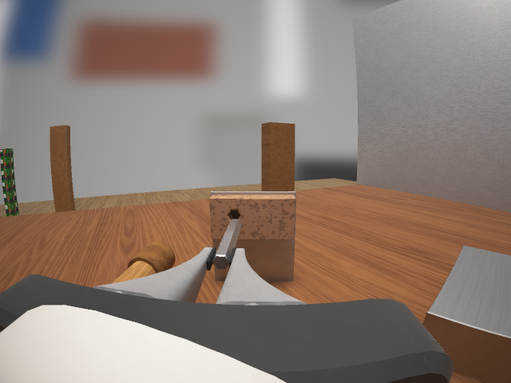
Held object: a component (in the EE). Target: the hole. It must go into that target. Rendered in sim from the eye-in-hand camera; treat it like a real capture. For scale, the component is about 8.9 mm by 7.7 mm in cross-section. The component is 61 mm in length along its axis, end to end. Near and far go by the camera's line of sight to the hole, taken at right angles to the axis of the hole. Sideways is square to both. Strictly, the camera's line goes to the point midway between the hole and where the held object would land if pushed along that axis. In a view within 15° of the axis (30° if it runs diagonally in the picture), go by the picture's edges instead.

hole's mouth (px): (234, 215)
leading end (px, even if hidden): (235, 224)
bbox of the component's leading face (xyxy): [230, 219, 240, 228]
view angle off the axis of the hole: 16 deg
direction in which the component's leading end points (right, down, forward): [0.00, -0.15, 0.99]

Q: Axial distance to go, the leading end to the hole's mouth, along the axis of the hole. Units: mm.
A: Hard to tell at this size: probably 0 to 14 mm. A closer look would settle it.
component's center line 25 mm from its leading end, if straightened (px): (230, 236)
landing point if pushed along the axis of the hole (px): (236, 220)

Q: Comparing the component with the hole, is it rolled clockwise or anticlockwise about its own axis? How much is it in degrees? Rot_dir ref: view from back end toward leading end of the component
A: 0 deg

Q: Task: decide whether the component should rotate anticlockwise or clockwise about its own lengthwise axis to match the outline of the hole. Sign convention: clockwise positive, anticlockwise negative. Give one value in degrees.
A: 0

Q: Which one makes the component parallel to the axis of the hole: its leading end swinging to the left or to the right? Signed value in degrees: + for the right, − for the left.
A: 0

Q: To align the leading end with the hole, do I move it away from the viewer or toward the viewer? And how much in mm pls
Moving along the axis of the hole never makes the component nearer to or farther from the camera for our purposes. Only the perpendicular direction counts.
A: 2.2 mm toward

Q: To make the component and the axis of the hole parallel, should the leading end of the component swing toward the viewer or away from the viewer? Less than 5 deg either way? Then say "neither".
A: neither

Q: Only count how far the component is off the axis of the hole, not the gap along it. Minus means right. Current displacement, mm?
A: -3.0 mm

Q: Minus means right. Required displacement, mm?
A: 3.0 mm
